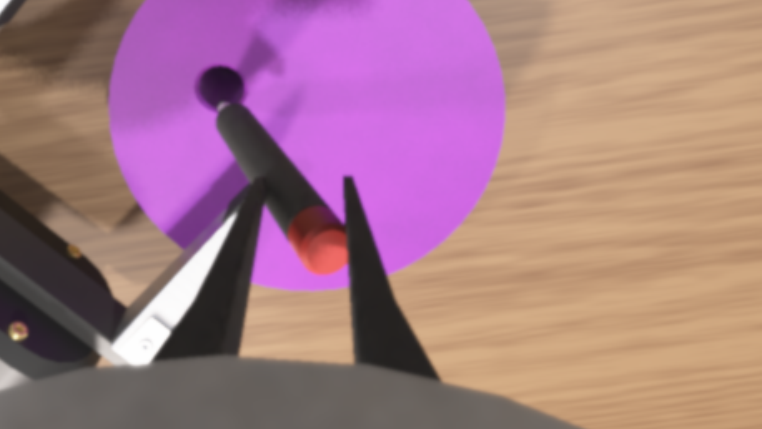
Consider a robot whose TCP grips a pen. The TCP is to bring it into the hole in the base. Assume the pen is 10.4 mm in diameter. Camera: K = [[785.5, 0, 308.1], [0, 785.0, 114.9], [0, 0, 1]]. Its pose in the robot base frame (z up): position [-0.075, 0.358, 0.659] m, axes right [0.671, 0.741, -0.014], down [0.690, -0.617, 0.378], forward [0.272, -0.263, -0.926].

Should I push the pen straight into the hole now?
No. Swing the pen's tail end 16 degrees to the left and 10 degrees further from the camera, pivoting on its leading end. Move the pen 1.4 mm to the left and 4.0 mm nearer to the camera. Then slide it straight in.
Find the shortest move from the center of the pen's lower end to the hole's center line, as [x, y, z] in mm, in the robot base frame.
[-3.1, 2.9, 0.0]
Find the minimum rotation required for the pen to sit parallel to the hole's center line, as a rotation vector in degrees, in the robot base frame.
[16, -9, 0]
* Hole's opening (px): [221, 88]
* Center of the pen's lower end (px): [221, 103]
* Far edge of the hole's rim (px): [214, 108]
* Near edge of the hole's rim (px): [227, 67]
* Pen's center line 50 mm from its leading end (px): [265, 164]
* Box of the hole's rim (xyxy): [197, 66, 244, 109]
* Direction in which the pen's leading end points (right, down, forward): [-0.31, -0.29, 0.91]
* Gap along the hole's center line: 1.0 mm
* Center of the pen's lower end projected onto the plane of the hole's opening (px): [221, 102]
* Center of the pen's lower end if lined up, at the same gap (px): [220, 89]
